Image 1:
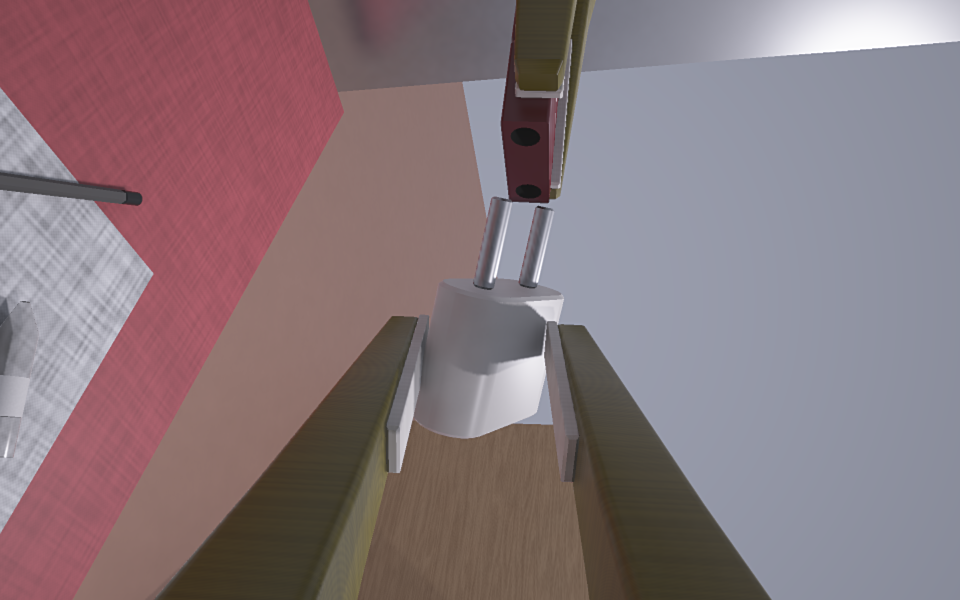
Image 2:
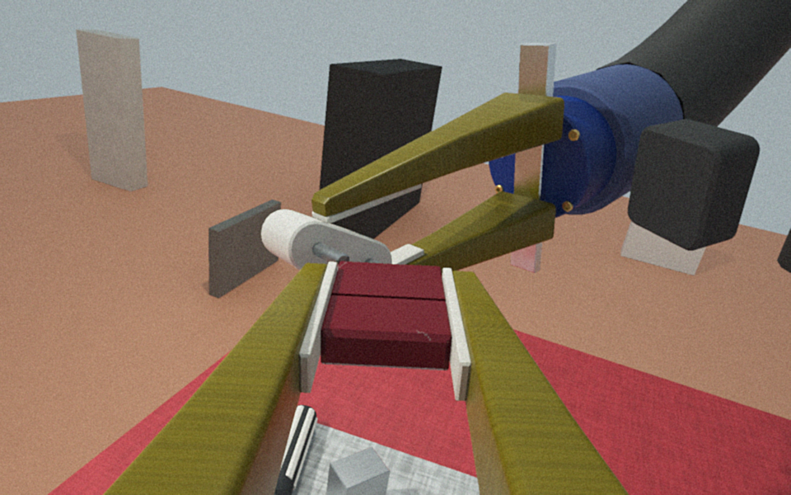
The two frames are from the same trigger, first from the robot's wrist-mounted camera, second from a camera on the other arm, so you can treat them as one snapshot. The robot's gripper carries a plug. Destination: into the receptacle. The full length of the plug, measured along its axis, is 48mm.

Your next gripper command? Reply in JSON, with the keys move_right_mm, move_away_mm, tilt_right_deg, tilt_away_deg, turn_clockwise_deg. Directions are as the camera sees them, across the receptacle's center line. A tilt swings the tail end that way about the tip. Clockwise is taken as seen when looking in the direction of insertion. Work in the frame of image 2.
{"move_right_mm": 5.4, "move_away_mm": -0.3, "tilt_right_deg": 30, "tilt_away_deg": -12, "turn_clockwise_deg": 22}

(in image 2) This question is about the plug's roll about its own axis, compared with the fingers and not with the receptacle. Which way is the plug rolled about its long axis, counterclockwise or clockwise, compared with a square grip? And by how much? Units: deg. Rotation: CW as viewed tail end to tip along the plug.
32° counterclockwise

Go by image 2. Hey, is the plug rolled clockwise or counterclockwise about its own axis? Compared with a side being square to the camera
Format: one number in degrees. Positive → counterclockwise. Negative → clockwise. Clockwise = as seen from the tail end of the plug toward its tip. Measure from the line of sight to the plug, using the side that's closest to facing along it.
-7
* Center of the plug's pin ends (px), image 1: (525, 202)
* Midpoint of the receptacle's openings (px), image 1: (527, 166)
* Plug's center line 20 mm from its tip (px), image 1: (504, 294)
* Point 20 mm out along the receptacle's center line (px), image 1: (517, 252)
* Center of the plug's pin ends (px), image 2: (371, 269)
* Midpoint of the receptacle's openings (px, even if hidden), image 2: (389, 278)
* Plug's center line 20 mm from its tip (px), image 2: (342, 255)
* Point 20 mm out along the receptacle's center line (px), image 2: (390, 251)
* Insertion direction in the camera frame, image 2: [-0.01, 0.37, -0.93]
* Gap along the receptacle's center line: 0.0055 m
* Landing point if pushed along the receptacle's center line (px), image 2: (370, 277)
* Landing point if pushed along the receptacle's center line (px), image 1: (527, 180)

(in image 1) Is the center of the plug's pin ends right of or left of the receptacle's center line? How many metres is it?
0.0005 m right

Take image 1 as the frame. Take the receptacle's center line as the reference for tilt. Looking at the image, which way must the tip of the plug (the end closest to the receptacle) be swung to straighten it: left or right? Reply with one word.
left

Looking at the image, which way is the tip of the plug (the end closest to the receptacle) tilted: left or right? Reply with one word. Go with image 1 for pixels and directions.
right
